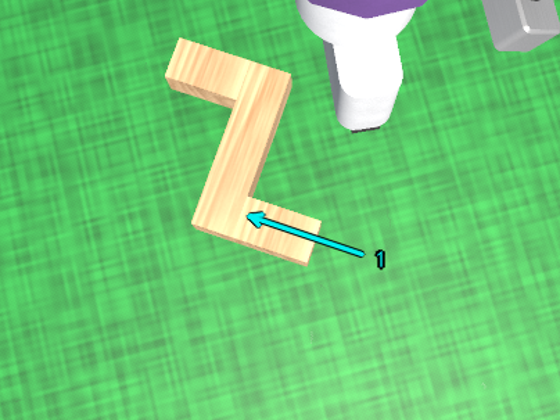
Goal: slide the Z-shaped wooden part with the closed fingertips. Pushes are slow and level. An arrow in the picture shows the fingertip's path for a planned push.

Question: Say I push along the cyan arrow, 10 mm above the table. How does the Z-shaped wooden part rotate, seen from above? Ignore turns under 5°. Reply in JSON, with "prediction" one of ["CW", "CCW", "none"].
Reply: {"prediction": "CW"}
